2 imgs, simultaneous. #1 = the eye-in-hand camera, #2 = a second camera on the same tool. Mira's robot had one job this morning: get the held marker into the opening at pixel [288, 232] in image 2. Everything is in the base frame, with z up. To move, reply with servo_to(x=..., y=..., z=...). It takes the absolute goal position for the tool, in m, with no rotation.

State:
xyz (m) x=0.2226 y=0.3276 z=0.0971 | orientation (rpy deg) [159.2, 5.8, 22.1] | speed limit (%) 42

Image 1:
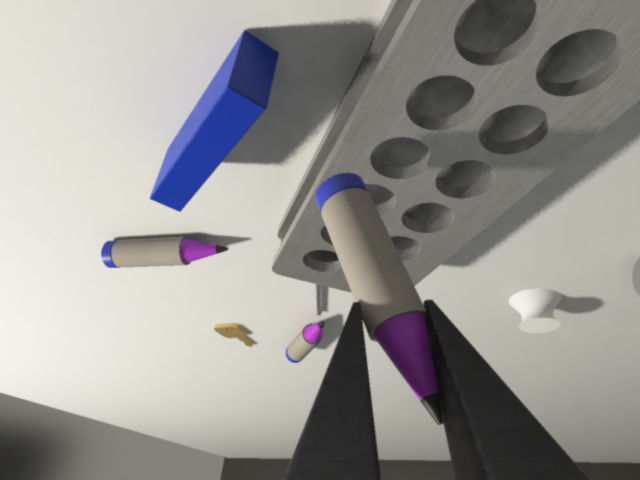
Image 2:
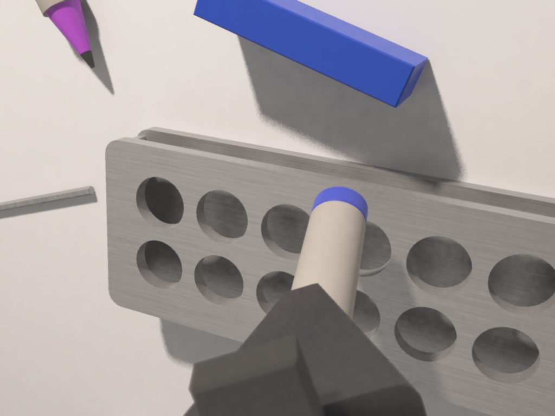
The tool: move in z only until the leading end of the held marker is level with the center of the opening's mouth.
servo_to(x=0.2226, y=0.3276, z=0.0774)

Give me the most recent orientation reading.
[159.2, 5.8, 22.1]
